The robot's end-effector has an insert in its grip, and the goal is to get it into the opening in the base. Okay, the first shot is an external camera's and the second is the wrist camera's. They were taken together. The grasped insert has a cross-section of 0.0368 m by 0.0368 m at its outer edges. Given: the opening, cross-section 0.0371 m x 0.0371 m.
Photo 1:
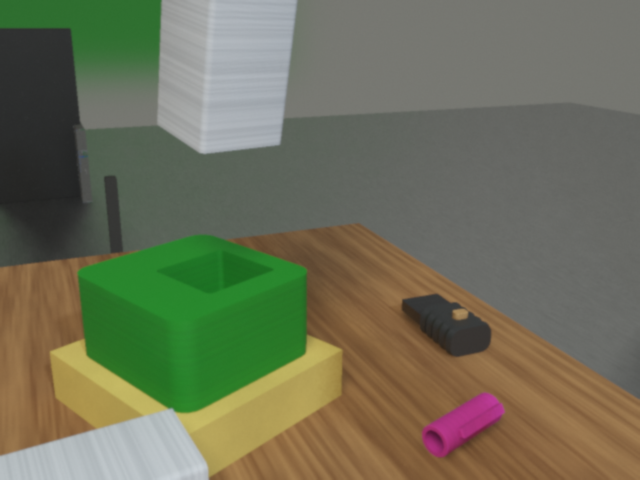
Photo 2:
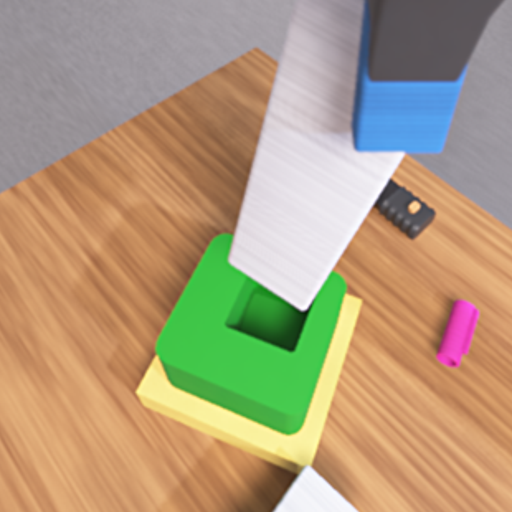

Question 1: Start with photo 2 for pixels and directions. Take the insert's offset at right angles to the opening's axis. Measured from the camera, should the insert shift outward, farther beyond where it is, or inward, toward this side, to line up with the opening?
Outward
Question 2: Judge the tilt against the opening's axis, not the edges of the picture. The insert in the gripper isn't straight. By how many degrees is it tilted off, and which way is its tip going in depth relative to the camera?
4°, tip away from the camera
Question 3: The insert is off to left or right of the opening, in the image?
Right
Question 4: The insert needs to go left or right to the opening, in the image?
Left
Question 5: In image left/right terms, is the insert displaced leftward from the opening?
No
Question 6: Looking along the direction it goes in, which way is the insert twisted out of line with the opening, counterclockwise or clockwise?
It's twisted 9° clockwise out of line.
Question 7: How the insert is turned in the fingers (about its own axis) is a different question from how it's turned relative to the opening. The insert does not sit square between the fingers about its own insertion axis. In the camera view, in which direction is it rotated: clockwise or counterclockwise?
Clockwise
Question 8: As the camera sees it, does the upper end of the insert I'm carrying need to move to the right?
No
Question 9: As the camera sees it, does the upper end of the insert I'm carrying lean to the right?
Yes
